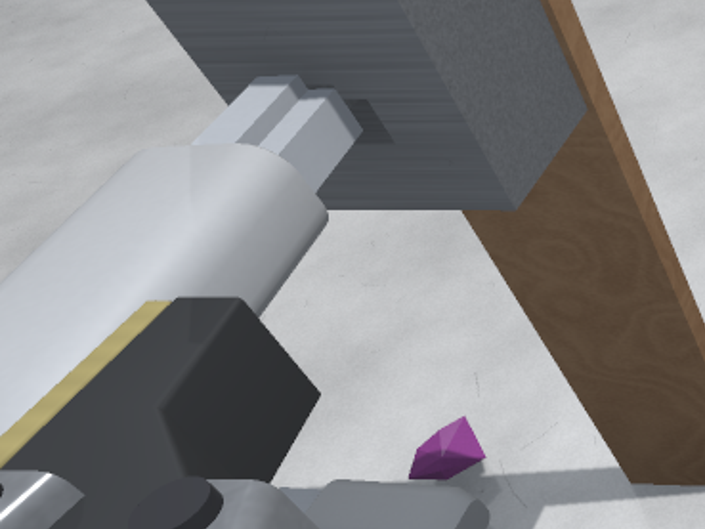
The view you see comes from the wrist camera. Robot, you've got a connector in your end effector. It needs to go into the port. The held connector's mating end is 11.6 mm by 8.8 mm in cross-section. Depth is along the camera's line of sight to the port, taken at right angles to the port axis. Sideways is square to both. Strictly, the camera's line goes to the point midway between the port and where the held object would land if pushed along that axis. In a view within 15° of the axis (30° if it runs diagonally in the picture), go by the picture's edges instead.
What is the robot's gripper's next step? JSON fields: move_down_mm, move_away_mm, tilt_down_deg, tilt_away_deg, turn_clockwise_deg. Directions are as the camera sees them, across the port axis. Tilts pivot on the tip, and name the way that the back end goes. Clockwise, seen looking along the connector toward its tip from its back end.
{"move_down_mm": 3.4, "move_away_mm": -0.9, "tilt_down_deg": -5, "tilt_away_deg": 4, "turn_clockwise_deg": -1}
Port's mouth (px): [338, 122]
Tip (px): [304, 110]
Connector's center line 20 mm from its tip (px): [210, 218]
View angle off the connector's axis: 49°
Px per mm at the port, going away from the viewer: 5.0
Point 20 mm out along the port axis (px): [228, 225]

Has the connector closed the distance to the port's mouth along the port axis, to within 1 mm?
Yes
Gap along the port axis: 0.9 mm
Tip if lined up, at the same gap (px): [334, 126]
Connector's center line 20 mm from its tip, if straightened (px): [187, 214]
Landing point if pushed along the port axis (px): [309, 107]
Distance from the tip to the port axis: 3.5 mm
